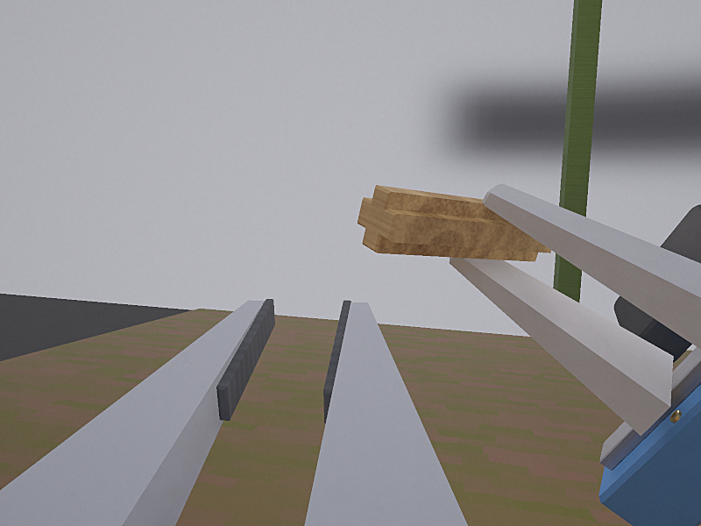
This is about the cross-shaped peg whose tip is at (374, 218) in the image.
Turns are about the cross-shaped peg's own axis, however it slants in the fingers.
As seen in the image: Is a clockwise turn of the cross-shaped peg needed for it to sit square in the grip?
yes

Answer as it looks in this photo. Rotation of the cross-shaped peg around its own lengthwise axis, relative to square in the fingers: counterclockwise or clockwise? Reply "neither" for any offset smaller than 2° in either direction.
counterclockwise

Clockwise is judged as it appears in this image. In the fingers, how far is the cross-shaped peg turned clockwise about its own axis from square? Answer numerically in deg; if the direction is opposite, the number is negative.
-19

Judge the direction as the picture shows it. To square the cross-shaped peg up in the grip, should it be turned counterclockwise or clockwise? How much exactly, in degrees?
clockwise, 19°

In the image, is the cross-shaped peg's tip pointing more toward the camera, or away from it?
toward
